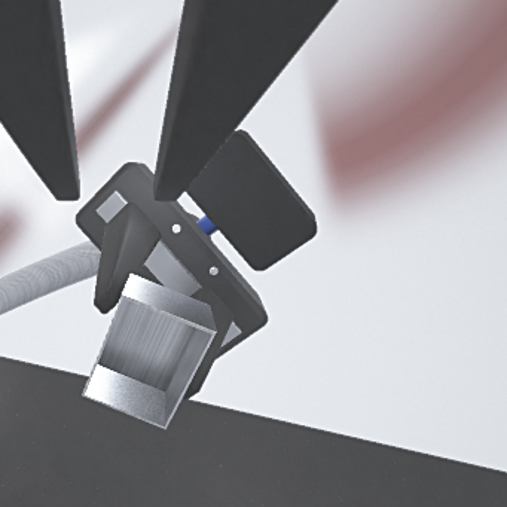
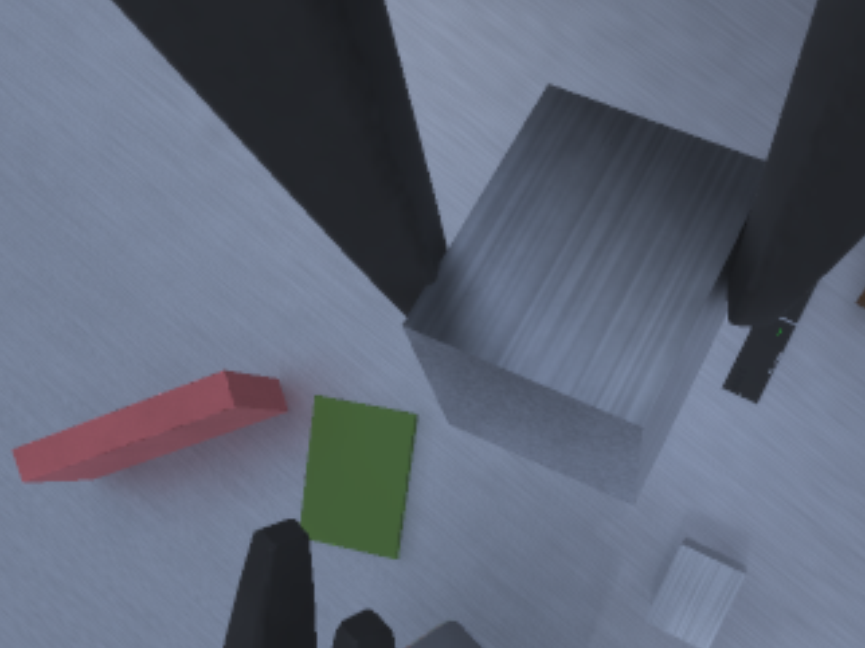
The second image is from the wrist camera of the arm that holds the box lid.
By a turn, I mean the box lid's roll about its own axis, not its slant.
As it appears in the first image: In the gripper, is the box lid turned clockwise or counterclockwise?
Counterclockwise
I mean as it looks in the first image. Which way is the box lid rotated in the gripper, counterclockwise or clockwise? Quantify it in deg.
Counterclockwise, 25.8°
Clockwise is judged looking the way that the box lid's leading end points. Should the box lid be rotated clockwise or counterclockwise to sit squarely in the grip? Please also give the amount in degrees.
Counterclockwise, 25.8°
